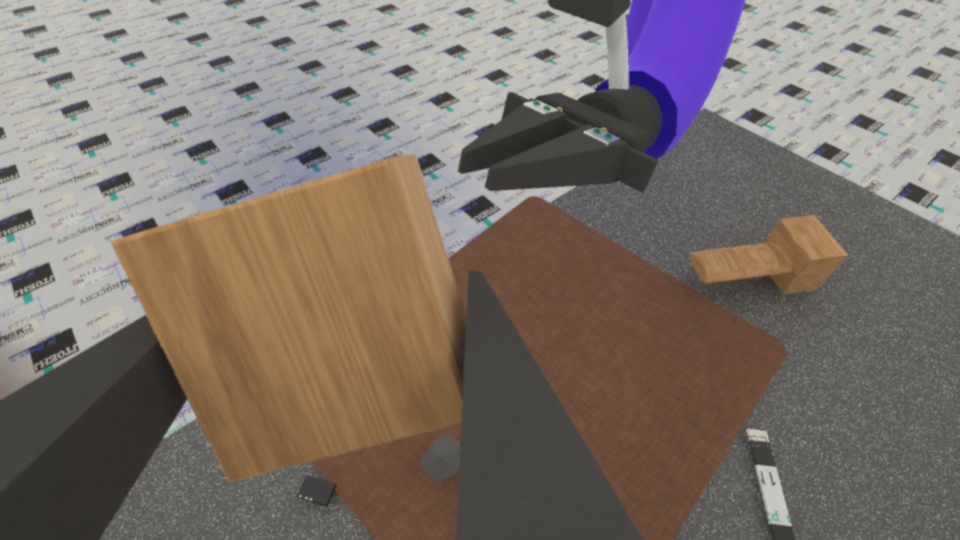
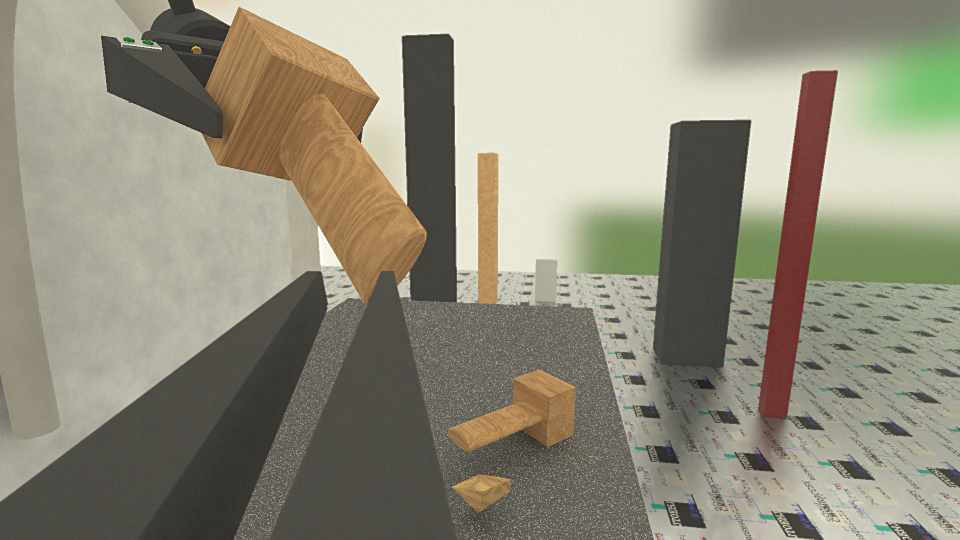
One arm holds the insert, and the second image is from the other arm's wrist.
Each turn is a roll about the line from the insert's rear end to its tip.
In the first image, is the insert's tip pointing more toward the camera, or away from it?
Away
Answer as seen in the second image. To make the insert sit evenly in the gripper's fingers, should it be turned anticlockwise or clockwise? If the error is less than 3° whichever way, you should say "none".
Anticlockwise
